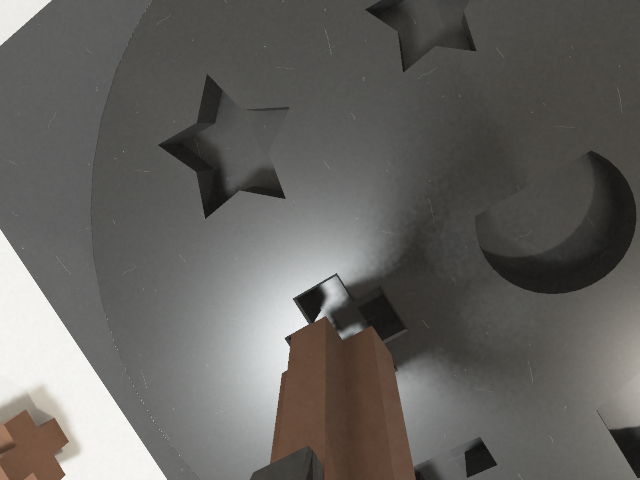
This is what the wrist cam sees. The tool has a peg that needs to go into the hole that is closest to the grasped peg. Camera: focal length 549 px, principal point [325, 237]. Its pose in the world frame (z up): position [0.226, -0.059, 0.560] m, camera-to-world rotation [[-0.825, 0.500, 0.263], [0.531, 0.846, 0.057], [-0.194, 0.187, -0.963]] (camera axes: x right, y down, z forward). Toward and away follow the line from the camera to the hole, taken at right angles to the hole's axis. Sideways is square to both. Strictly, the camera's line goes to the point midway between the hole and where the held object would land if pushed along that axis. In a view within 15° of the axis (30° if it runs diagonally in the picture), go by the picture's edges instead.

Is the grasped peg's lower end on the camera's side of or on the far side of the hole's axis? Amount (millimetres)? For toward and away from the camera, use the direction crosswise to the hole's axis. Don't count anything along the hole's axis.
5.3 mm to the far side
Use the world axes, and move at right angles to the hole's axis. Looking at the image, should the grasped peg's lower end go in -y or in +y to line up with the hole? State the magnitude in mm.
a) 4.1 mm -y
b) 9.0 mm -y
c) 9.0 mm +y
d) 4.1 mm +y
a
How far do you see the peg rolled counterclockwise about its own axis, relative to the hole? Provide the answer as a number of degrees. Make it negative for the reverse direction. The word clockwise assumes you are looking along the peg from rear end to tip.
-2
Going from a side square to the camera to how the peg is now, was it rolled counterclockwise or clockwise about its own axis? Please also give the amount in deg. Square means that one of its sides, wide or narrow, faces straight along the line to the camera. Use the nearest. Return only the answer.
30° counterclockwise
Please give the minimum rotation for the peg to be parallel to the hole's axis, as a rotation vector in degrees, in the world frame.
[15, 4, 0]
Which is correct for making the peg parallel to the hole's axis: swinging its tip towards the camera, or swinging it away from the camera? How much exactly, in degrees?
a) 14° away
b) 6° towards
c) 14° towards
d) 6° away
d
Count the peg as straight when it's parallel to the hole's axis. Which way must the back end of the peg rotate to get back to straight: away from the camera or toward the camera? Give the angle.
Toward the camera, 6°
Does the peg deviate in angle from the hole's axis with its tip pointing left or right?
left
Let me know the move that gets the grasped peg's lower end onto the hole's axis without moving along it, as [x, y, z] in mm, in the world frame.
[-3.6, -4.1, 0.0]
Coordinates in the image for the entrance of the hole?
[344, 334]
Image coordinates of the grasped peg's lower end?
[336, 364]
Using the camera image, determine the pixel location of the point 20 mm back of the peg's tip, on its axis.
[337, 408]
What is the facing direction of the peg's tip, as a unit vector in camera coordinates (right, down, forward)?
[0.00, -0.36, 0.93]
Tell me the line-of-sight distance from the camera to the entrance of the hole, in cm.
17.3 cm
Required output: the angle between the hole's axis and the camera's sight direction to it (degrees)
23
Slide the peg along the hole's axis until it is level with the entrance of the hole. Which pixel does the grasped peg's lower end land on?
[342, 350]
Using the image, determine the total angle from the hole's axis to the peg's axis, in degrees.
15
